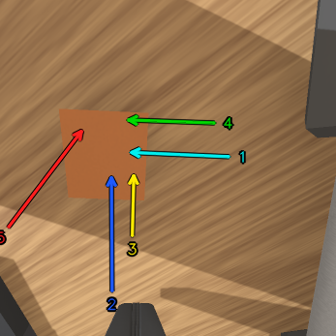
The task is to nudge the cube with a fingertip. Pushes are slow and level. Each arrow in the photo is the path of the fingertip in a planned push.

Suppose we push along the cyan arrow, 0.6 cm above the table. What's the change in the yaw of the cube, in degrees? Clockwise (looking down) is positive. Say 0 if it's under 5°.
0
